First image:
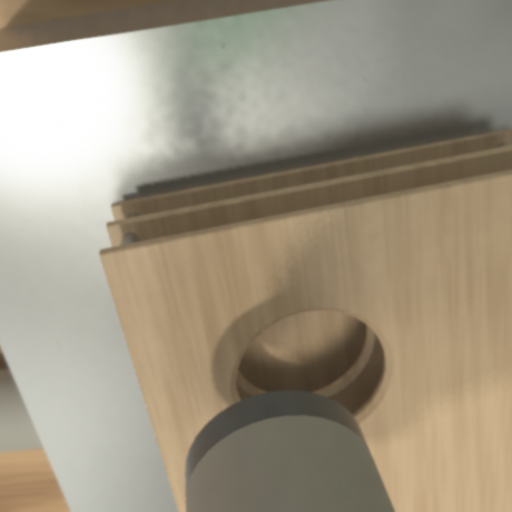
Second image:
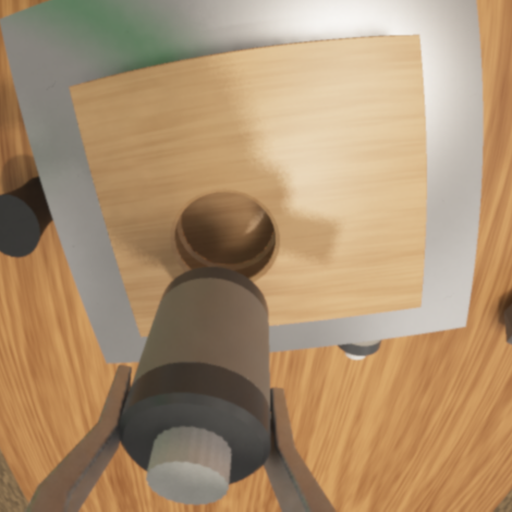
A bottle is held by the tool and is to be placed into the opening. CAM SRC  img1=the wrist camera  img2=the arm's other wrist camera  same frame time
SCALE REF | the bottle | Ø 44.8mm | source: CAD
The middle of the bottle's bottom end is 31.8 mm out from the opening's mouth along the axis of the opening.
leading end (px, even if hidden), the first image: (275, 457)
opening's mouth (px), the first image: (313, 379)
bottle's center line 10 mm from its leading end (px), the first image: (282, 489)
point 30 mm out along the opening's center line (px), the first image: (338, 451)
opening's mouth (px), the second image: (224, 241)
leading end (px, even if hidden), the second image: (214, 311)
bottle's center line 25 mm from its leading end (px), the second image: (208, 350)
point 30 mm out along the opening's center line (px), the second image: (219, 274)
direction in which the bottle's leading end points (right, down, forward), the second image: [0.08, -0.47, 0.88]
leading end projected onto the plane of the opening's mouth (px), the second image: (220, 273)
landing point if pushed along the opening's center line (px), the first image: (258, 378)
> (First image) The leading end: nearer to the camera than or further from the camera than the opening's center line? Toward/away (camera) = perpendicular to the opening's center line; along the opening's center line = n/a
nearer
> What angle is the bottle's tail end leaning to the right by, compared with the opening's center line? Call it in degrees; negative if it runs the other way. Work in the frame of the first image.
0
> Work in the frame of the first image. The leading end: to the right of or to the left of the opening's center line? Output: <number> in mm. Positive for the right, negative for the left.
-16
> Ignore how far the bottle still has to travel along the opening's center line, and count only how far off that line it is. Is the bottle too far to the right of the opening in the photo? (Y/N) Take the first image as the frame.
N
